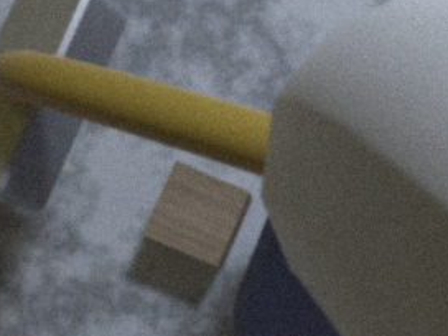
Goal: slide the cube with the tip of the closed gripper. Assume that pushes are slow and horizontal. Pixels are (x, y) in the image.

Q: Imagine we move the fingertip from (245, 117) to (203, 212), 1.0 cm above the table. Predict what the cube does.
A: It slides along with almost no turn.
